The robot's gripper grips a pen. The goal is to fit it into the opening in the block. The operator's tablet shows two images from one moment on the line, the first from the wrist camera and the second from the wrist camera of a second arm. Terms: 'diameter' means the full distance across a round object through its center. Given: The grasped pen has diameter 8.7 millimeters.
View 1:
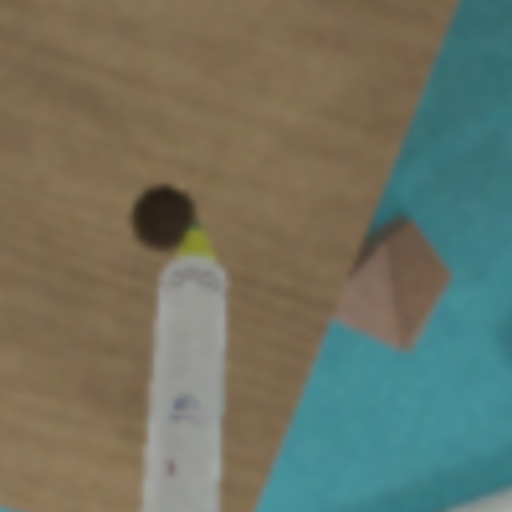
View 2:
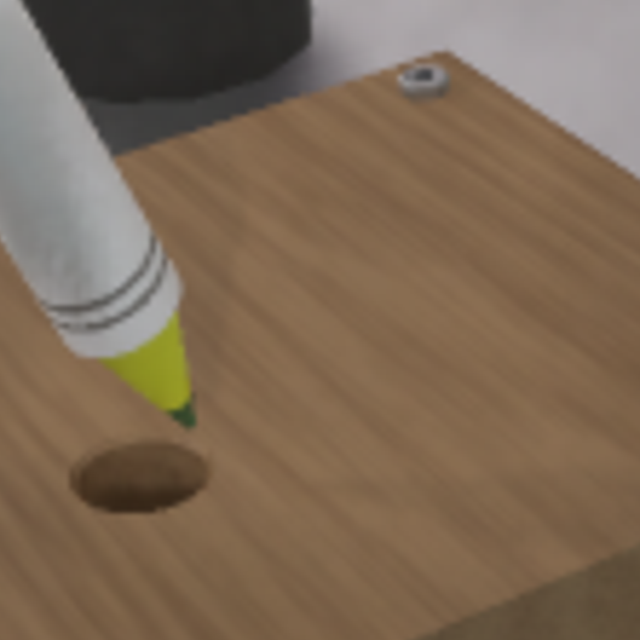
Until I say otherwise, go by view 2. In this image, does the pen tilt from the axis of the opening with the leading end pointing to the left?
No
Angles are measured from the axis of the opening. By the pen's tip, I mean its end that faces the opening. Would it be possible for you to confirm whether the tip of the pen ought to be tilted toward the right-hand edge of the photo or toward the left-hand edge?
It ought to be tilted toward the left-hand edge.
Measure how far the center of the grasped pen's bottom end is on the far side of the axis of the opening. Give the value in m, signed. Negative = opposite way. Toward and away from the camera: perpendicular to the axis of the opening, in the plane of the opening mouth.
-0.0028
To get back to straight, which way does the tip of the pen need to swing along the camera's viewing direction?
Toward the camera
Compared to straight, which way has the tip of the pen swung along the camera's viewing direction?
Away from the camera
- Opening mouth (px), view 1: (164, 219)
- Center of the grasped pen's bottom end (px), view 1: (197, 222)
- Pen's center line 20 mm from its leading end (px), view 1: (191, 321)
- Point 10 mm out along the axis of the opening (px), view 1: (163, 240)
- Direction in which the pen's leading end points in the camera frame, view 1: [0.10, -0.77, 0.63]
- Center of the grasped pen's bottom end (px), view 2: (190, 424)
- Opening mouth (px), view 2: (141, 471)
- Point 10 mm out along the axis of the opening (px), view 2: (127, 349)
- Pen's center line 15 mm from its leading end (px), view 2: (104, 280)
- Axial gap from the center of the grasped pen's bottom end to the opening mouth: 0.0052 m
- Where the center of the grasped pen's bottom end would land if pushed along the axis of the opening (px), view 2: (197, 487)
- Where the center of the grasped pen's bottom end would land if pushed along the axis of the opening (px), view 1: (196, 212)
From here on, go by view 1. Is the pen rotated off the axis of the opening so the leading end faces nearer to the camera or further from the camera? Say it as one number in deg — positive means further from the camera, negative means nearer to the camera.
-21.9
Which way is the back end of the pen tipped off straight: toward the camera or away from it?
The back end is tipped away from the camera.
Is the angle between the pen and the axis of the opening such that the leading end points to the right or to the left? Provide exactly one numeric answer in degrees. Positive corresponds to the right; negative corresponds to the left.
2.8
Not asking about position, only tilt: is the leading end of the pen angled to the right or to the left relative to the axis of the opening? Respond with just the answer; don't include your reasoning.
Right
